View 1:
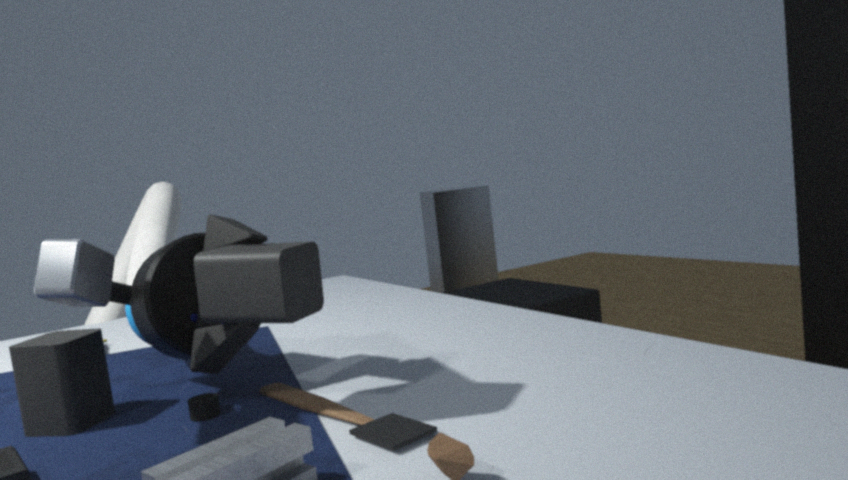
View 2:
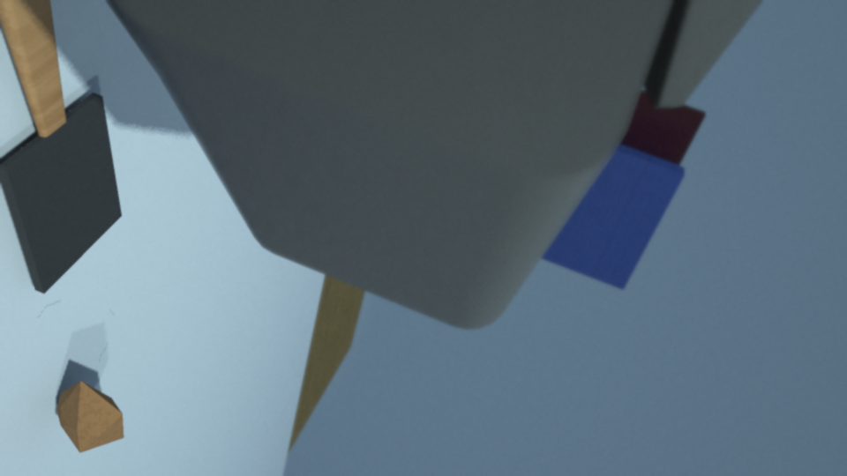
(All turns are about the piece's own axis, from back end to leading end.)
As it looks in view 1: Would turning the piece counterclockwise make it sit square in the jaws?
No
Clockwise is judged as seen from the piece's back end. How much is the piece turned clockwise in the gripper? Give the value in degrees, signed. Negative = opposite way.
21.8
